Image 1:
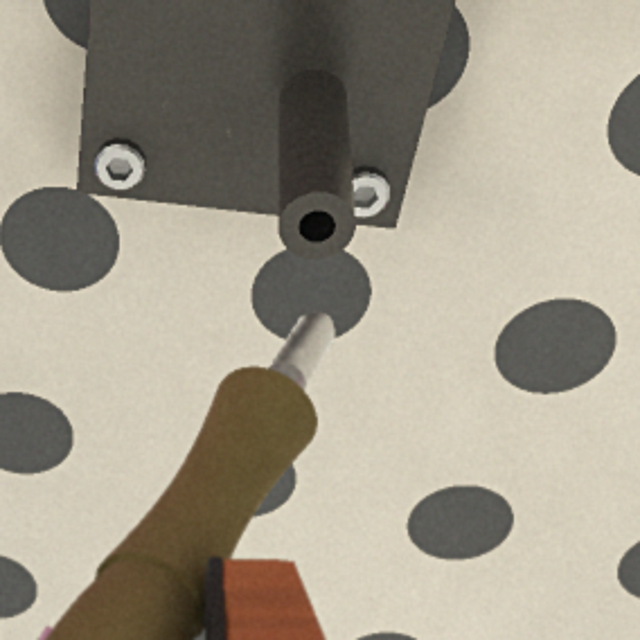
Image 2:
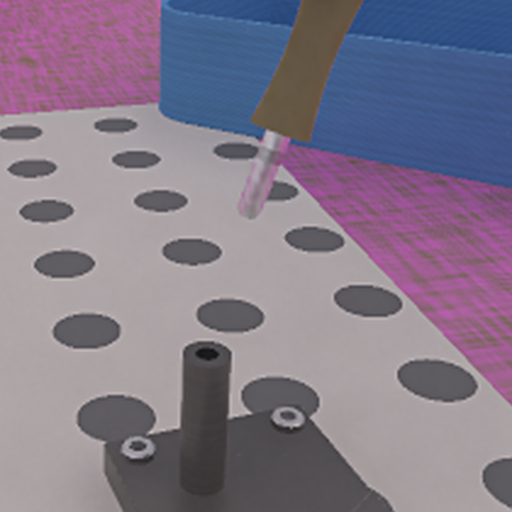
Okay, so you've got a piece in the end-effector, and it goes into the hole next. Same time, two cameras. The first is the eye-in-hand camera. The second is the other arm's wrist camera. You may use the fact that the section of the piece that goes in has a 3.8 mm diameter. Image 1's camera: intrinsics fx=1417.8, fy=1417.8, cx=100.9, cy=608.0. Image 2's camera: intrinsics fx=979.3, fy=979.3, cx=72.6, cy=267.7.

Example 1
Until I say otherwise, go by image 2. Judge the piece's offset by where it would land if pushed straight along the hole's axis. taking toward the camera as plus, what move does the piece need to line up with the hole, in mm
-7 mm
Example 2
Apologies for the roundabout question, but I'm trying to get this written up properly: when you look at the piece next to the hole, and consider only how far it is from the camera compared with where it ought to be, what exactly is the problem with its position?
It's too close to the camera
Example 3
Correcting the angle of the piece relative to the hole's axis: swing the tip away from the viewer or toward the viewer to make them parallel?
away
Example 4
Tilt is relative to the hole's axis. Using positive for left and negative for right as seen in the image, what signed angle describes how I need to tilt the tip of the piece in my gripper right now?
-18°
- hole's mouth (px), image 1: (317, 226)
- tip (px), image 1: (320, 323)
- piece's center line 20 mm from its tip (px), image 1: (240, 453)
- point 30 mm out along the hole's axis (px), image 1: (322, 395)
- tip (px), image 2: (246, 216)
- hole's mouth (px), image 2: (207, 353)
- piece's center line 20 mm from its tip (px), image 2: (294, 92)
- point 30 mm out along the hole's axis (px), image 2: (214, 196)
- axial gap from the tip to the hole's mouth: 30 mm
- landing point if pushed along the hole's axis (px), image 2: (236, 377)
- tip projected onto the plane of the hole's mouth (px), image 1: (314, 157)
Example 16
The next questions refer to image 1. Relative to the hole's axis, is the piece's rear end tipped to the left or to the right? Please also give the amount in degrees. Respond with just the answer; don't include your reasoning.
left, 21 degrees
